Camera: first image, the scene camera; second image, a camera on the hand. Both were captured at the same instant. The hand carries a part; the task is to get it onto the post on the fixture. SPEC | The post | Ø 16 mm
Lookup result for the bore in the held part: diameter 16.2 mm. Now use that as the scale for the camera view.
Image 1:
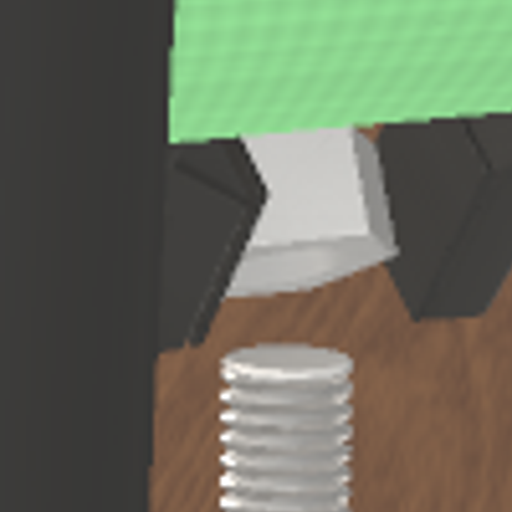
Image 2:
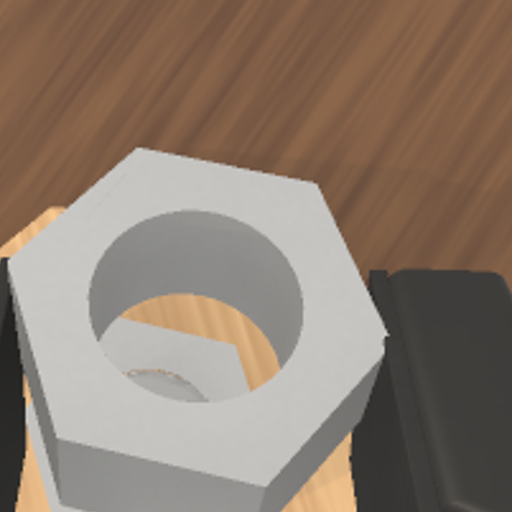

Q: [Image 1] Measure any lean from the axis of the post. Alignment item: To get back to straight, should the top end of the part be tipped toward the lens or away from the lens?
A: The top end should be tipped 23° toward the lens.
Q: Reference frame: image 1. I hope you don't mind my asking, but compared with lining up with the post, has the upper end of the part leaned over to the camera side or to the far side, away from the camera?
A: Far side
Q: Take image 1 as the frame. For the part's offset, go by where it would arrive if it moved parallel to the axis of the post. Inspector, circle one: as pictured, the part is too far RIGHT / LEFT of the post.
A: Left
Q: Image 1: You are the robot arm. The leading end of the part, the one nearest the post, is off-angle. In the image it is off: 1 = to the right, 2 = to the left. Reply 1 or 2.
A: 1
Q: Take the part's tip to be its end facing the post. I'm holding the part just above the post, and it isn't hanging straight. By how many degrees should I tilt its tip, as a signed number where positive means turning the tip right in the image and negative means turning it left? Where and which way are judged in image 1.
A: -11°
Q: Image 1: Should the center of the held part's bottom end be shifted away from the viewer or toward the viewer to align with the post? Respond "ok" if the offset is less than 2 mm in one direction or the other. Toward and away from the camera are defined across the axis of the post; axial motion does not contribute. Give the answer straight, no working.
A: Toward
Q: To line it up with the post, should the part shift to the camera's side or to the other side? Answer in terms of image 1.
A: the camera's side
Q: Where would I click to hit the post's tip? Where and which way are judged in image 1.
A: (287, 357)
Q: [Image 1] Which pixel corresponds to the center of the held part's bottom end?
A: (280, 268)
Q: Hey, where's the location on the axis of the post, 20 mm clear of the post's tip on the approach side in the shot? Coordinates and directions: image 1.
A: (290, 190)
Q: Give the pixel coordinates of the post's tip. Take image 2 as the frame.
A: (148, 462)
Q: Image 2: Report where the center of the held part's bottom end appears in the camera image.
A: (185, 379)
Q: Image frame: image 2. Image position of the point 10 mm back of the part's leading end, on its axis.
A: (192, 323)
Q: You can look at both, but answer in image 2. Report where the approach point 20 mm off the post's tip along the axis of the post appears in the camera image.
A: (147, 483)
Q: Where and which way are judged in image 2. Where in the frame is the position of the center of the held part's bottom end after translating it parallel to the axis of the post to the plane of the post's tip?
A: (182, 378)
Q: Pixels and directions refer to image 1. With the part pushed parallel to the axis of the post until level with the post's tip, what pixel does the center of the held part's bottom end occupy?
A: (279, 344)
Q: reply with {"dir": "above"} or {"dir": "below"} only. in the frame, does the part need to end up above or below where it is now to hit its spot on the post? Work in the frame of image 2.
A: {"dir": "below"}
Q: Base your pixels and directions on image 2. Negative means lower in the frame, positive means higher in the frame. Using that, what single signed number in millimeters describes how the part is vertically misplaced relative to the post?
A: +7.4 mm
